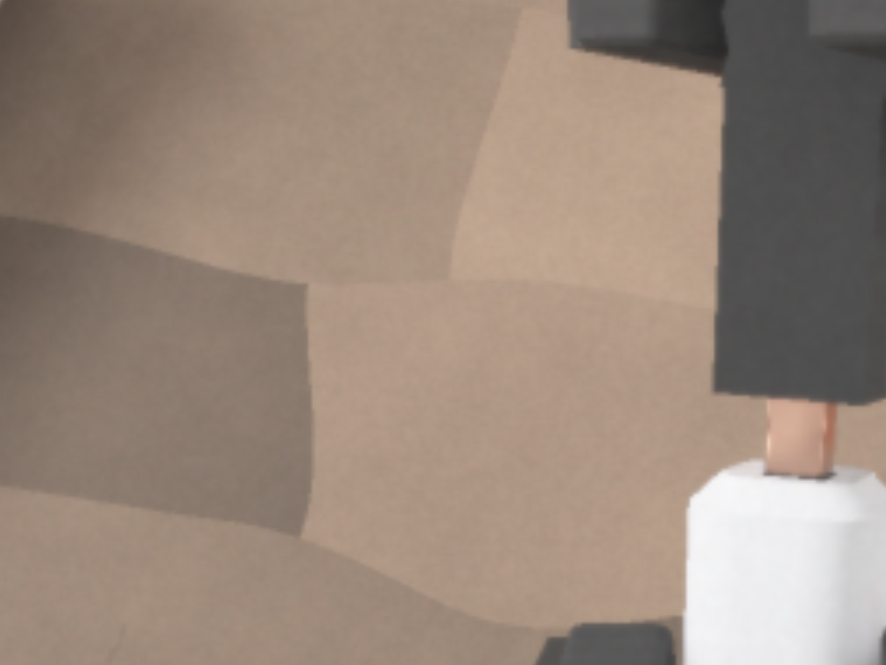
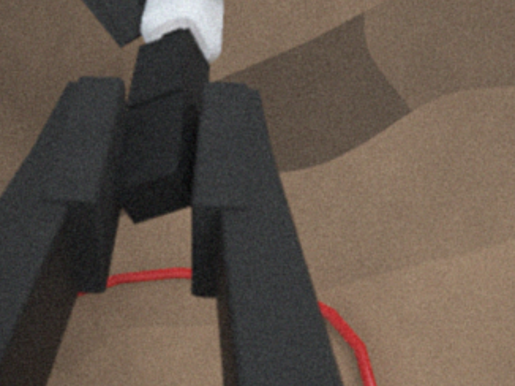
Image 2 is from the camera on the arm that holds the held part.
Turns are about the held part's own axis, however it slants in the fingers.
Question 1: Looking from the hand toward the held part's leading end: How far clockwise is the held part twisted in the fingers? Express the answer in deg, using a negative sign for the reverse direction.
-26
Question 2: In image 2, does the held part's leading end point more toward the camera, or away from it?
away
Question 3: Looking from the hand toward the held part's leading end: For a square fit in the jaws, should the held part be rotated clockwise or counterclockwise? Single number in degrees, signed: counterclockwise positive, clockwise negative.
-26
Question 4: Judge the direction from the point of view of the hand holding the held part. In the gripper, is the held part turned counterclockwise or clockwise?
counterclockwise
